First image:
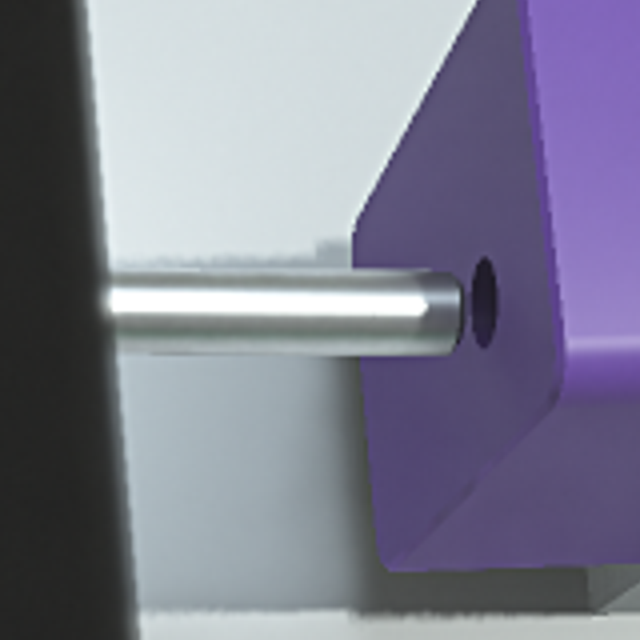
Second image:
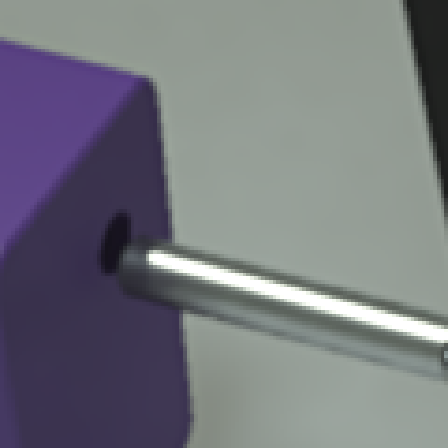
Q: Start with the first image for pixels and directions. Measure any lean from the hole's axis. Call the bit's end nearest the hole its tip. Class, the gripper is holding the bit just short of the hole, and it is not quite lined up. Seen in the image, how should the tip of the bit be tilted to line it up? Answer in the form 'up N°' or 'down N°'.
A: up 2.3°
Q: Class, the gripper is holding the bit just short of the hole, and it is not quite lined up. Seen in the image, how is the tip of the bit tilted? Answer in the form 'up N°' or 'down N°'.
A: down 2.3°
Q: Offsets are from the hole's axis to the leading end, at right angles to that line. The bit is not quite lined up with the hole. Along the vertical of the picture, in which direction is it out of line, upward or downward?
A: Downward
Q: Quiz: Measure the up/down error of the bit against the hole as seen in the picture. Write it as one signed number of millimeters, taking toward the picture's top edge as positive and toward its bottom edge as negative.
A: -0.6 mm
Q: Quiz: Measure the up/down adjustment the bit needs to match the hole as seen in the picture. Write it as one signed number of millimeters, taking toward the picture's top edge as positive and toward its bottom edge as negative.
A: +0.6 mm
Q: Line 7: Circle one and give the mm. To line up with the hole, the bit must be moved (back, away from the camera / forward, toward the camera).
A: Forward, toward the camera, 1.8 mm
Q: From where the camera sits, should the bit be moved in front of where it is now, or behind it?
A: in front
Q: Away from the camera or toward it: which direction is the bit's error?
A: Away from the camera.
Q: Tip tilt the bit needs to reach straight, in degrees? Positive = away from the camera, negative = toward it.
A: -1.7°
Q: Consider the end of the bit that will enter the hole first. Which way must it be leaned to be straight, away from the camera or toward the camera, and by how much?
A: Toward the camera, 1.7°
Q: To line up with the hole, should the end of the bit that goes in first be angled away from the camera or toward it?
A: toward
